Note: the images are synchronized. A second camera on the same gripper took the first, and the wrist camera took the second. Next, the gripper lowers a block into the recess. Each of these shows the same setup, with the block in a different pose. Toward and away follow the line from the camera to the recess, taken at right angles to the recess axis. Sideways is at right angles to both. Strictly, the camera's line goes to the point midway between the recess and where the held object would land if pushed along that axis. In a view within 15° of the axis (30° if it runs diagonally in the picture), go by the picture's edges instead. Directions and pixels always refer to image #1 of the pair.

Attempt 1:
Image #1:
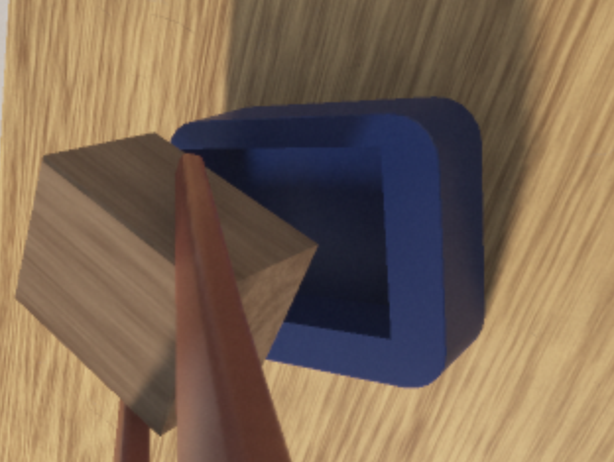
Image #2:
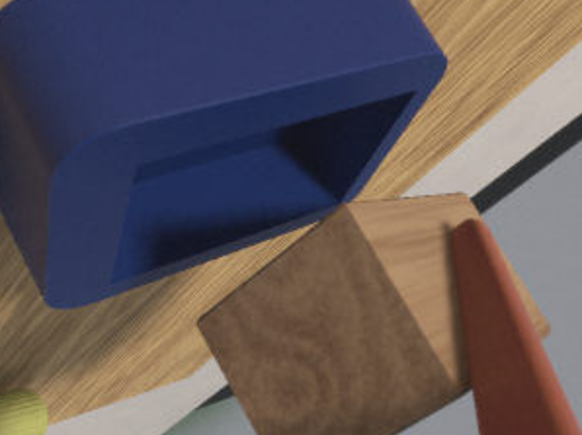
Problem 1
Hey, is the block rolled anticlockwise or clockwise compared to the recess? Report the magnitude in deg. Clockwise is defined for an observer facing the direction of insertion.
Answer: Clockwise, 29°
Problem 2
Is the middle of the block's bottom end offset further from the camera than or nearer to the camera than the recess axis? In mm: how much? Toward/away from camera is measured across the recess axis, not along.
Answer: Further, 7.9 mm
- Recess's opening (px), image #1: (279, 238)
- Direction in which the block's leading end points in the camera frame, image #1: [0.68, -0.26, 0.69]
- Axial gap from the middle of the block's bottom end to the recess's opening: 16.8 mm

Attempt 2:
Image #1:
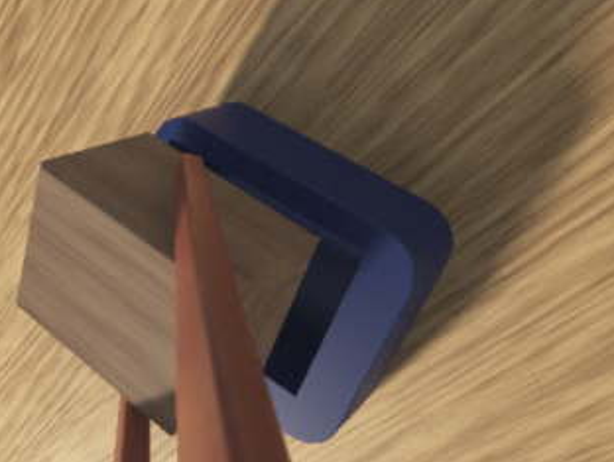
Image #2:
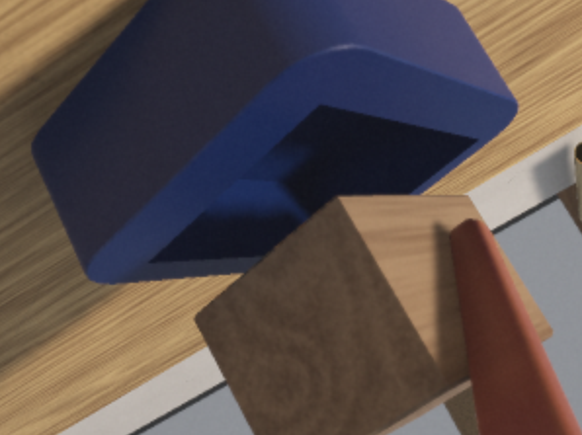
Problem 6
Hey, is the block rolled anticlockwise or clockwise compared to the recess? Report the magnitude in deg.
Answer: 0°
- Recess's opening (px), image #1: (233, 268)
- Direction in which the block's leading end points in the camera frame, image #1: [0.64, -0.30, 0.71]
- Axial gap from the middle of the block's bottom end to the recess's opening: 8.3 mm

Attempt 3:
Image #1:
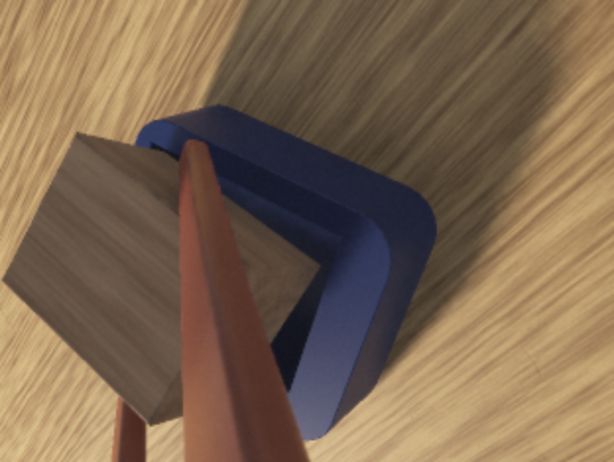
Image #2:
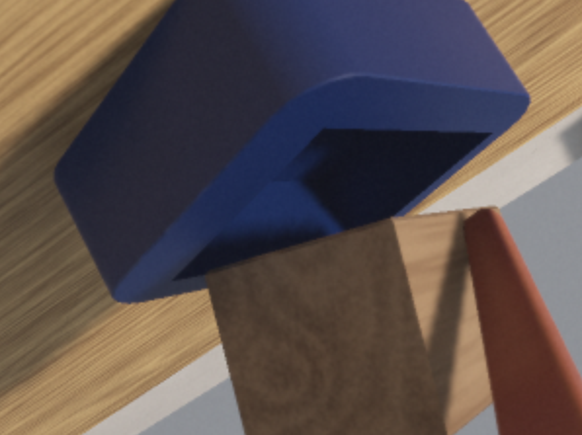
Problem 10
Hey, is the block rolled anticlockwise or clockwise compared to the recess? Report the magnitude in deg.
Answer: Clockwise, 8°
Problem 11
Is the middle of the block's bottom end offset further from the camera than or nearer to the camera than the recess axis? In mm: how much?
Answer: Further, 0.1 mm
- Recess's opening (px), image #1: (219, 265)
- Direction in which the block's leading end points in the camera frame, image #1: [0.55, 0.01, 0.83]
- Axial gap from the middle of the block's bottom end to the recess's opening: 7.5 mm

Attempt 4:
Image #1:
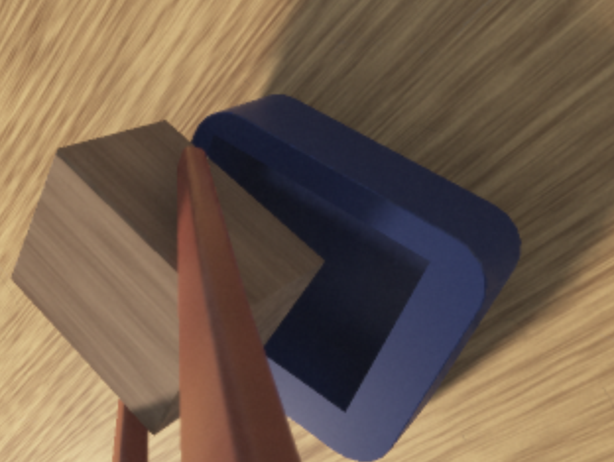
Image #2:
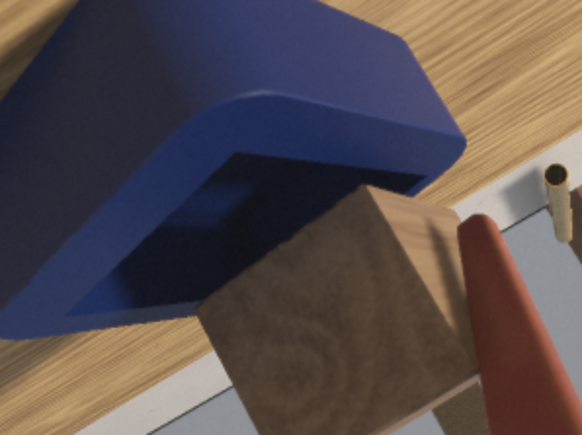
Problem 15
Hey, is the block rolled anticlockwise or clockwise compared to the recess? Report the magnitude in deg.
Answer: Clockwise, 10°
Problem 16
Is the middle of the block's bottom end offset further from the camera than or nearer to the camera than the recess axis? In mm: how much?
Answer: Further, 10.5 mm
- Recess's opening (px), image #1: (279, 274)
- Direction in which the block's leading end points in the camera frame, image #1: [0.64, -0.30, 0.71]
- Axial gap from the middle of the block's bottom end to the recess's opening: 4.3 mm

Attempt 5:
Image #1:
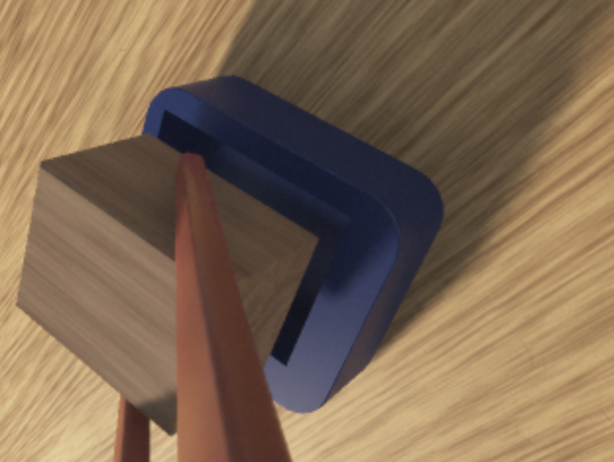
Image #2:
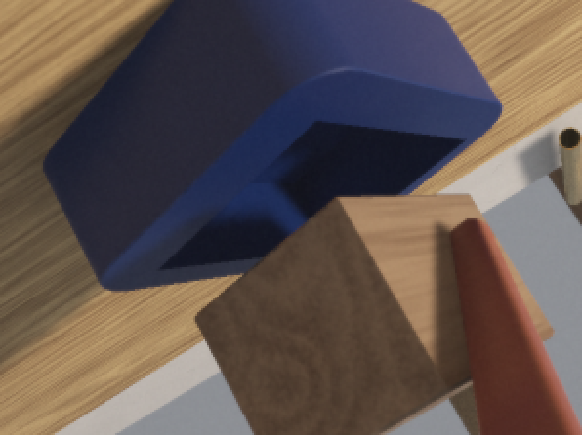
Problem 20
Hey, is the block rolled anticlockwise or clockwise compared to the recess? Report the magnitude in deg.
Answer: 0°
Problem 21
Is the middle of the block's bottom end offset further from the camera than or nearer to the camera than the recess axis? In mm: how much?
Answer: Nearer, 2.2 mm
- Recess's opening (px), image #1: (225, 237)
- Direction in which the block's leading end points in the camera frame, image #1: [0.64, -0.29, 0.71]
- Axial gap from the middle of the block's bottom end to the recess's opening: 10.7 mm
